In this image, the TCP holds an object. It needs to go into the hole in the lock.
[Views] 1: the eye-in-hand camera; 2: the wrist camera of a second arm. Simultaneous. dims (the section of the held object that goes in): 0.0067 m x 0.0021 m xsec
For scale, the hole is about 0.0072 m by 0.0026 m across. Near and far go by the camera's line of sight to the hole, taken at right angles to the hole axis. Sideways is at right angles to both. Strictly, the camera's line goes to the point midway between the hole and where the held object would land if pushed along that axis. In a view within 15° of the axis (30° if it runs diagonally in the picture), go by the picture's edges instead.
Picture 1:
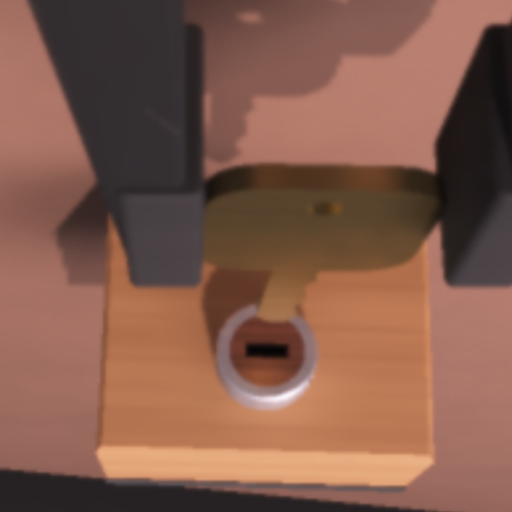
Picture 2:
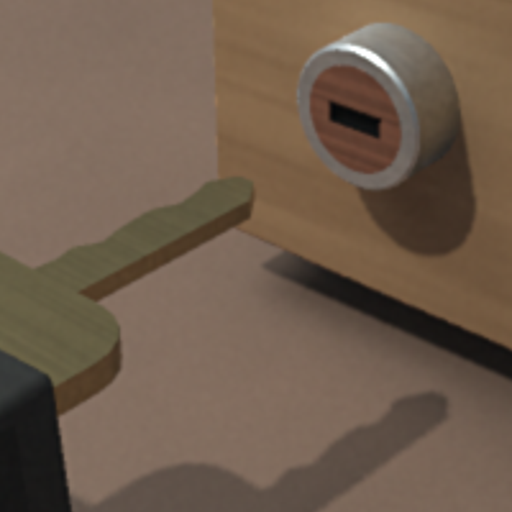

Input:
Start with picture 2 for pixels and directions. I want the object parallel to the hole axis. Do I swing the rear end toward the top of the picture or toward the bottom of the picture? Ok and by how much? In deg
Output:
1.5° down

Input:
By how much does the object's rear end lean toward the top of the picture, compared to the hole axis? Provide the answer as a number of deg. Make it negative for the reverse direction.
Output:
1.5

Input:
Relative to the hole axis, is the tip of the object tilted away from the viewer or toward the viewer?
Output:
toward

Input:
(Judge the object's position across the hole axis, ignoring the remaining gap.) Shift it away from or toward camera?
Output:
Toward

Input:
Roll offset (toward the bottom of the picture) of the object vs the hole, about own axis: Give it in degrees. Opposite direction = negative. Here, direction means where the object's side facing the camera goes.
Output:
-1.7

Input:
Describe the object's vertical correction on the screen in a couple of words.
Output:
Move it up

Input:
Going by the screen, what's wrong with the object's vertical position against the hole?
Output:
It's low

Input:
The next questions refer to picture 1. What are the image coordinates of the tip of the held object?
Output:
(276, 315)

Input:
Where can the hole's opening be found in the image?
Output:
(267, 350)

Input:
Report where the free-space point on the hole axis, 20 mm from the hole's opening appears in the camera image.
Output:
(275, 317)

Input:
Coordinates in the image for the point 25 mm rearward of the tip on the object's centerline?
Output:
(298, 262)

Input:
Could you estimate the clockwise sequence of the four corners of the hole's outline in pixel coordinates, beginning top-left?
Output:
(245, 342), (288, 343), (288, 358), (245, 357)

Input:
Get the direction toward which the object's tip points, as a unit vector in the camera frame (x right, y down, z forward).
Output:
[-0.05, 0.29, 0.95]

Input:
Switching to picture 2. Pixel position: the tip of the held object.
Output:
(247, 187)

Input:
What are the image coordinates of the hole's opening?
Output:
(354, 119)

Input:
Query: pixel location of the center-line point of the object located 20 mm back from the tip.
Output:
(99, 265)

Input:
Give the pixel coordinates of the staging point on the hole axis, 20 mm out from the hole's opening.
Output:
(231, 189)

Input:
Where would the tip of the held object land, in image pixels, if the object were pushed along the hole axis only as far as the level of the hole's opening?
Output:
(352, 127)

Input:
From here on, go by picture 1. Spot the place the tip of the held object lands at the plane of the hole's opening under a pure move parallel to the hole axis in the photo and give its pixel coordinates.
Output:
(268, 344)
